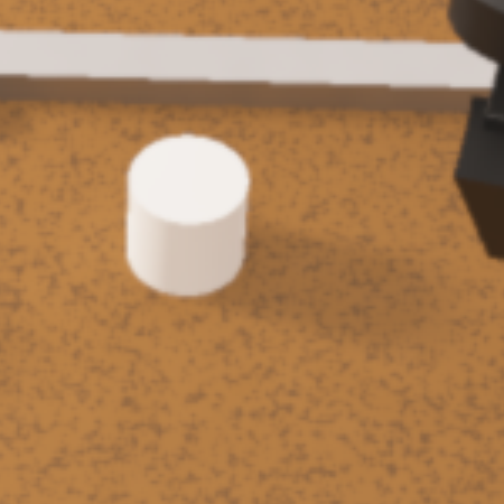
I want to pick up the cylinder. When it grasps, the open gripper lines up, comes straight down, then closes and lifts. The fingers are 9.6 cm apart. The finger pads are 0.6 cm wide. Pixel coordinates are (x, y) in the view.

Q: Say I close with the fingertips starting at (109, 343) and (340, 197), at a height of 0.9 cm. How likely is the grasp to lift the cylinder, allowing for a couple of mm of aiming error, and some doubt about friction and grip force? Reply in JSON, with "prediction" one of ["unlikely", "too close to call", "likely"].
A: {"prediction": "unlikely"}
